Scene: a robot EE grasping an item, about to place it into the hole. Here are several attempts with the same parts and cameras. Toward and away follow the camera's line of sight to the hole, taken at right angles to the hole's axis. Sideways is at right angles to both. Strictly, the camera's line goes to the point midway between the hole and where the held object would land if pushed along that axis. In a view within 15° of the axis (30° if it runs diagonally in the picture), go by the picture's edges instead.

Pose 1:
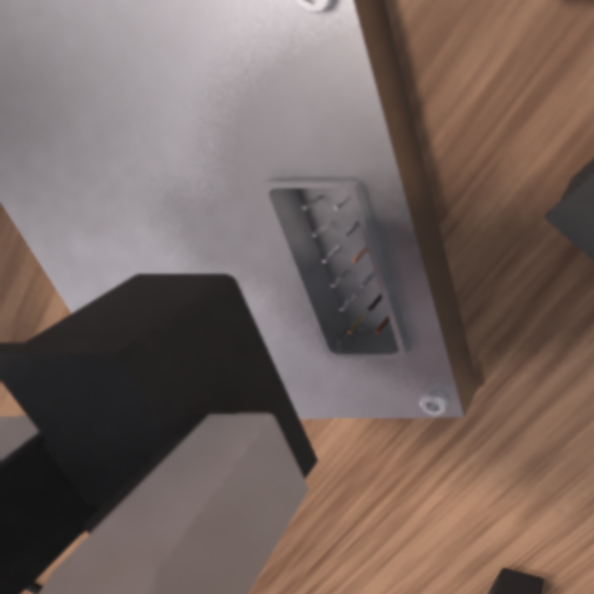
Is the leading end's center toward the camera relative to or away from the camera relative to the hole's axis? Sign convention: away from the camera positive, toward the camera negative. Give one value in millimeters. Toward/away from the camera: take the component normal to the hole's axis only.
0.0
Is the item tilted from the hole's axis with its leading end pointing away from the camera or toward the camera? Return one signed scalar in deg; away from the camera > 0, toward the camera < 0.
0
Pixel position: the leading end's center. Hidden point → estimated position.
(235, 377)

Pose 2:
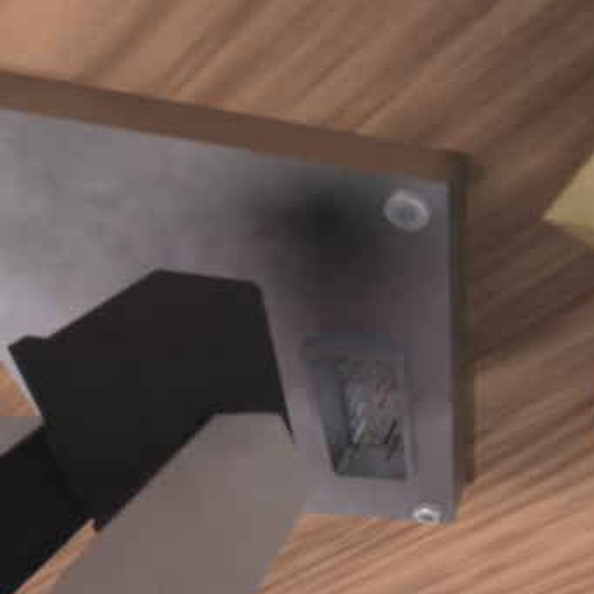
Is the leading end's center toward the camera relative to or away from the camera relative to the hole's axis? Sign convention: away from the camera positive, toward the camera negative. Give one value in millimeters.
-16.9
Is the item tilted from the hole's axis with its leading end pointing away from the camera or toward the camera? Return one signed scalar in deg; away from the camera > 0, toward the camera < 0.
5
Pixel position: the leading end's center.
(234, 377)

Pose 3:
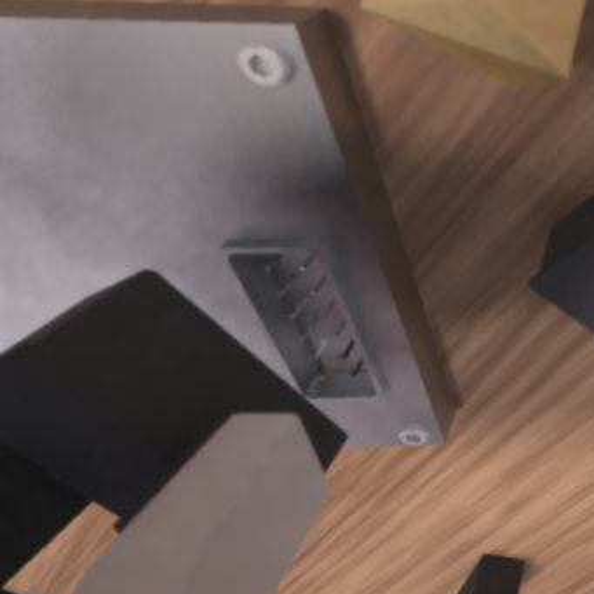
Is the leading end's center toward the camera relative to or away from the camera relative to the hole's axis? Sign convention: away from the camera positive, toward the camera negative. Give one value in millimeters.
-9.1
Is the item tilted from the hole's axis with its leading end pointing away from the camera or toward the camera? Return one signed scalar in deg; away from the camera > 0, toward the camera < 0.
0
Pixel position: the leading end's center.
(228, 374)
